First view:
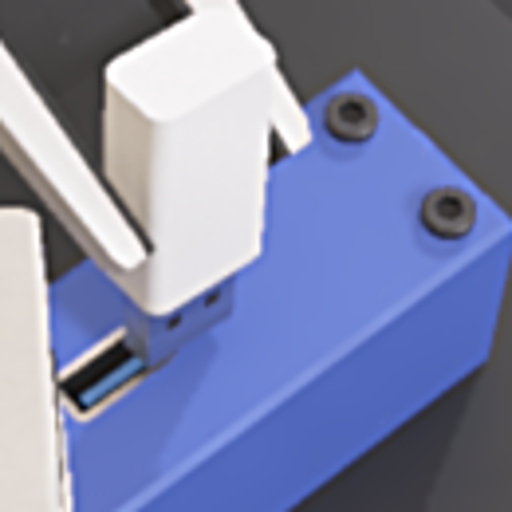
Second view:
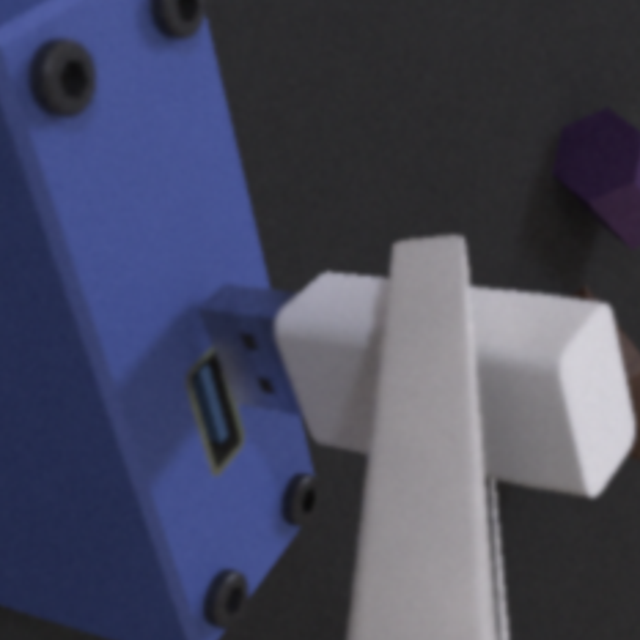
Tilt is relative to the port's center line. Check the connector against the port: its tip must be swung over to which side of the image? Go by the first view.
Right

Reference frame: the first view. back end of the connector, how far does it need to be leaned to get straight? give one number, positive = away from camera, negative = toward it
-10°

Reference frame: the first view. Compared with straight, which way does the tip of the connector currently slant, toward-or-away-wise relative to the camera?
Toward the camera

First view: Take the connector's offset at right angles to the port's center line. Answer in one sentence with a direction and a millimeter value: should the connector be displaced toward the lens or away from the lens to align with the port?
It should be displaced 3.2 mm toward the lens.

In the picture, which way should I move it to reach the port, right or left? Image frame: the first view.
left

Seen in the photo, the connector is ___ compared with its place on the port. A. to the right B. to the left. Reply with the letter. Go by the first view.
A

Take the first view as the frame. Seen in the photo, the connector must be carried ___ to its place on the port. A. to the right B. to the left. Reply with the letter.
B
